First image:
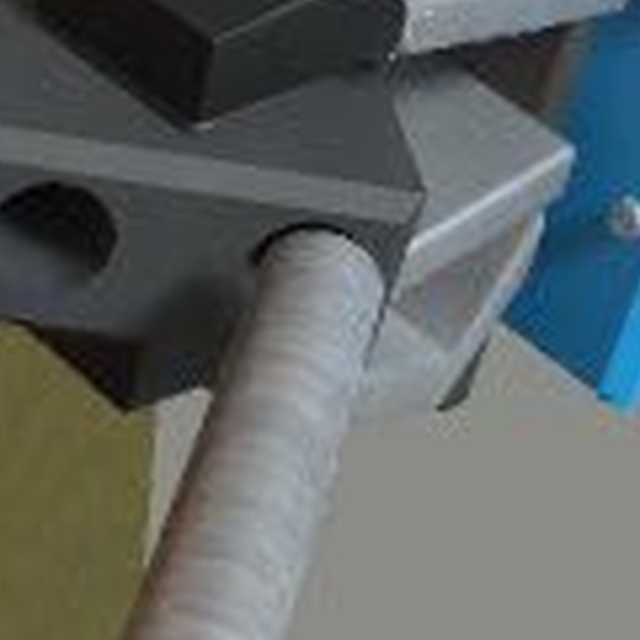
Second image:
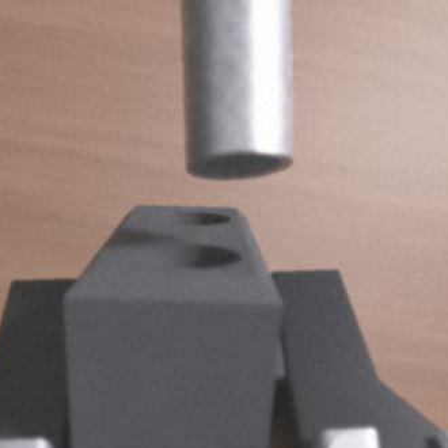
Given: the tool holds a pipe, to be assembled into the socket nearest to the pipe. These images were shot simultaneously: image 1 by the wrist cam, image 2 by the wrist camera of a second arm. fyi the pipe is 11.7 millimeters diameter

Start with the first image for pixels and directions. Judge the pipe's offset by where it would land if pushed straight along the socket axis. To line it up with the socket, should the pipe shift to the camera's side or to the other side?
the other side
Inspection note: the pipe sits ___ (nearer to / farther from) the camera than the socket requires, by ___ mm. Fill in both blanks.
Nearer to, 5.4 mm
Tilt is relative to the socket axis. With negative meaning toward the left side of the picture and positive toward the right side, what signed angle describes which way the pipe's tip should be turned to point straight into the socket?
-19.2°
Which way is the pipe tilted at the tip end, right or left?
Right
